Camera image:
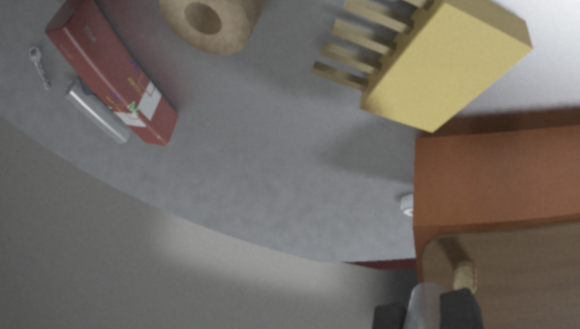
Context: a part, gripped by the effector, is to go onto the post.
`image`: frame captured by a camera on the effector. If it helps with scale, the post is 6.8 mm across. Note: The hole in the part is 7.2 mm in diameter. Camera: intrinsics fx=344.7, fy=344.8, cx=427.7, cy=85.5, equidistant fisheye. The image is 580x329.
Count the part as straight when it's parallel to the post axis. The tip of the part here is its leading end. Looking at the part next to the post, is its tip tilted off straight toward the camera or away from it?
Its tip is tilted off toward the camera.
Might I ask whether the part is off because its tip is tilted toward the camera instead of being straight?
Yes
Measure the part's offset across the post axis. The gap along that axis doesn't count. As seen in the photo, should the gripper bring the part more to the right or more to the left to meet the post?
It should bring it more to the right.
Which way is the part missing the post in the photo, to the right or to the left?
It's missing it to the left.
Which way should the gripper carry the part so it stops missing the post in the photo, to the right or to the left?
It should carry it to the right.
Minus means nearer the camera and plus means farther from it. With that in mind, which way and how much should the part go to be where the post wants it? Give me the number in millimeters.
-1 mm
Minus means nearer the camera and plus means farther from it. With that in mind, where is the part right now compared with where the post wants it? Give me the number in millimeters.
+1 mm
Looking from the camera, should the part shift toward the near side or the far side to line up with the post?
Near side
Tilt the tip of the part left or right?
Right
